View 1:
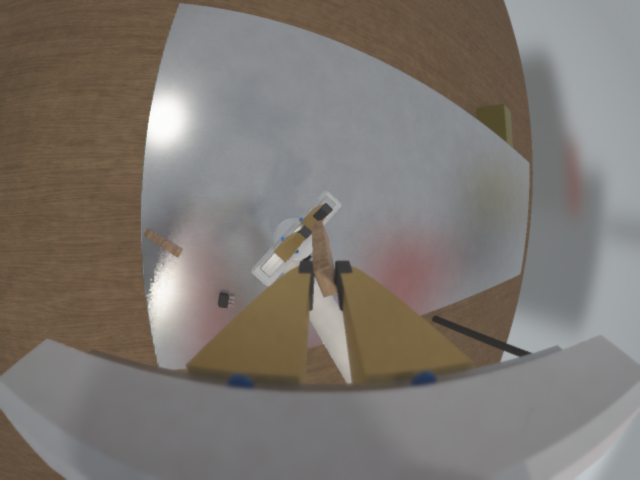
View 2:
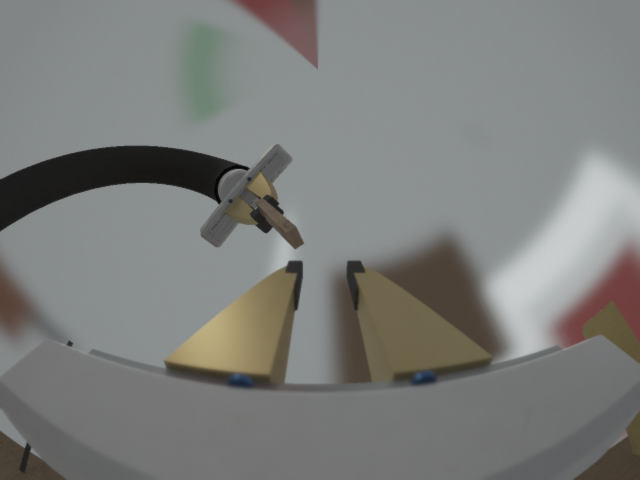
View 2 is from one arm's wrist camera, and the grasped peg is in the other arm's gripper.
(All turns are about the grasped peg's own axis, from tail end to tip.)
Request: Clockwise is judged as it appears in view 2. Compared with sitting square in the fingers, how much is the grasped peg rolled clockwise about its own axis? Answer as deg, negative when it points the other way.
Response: +19
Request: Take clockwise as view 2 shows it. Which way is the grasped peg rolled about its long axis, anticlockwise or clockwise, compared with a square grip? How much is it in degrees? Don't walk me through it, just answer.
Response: 19 degrees clockwise
